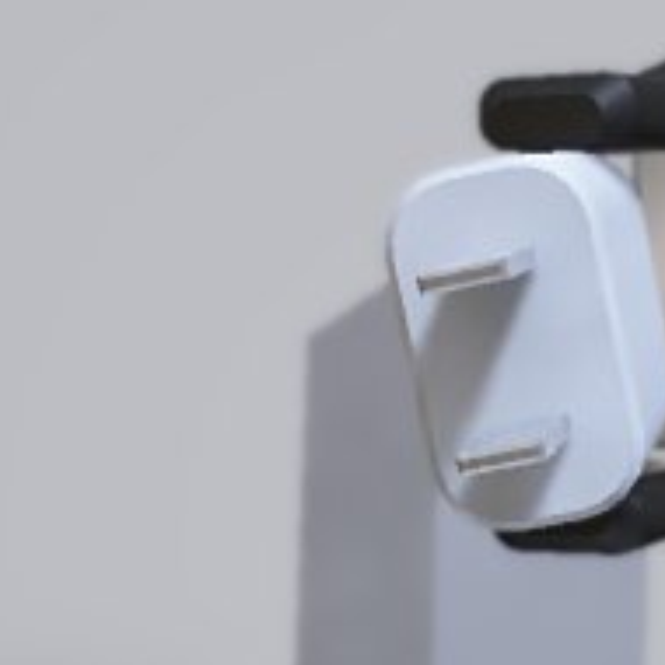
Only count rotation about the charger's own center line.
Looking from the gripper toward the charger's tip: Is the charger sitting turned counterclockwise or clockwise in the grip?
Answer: clockwise
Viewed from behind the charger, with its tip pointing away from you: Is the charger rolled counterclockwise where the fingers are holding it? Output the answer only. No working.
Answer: no
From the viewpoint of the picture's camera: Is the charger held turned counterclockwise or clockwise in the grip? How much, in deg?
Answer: counterclockwise, 10°
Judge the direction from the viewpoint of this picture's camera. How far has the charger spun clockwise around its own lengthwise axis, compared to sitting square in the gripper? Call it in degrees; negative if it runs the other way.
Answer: -10
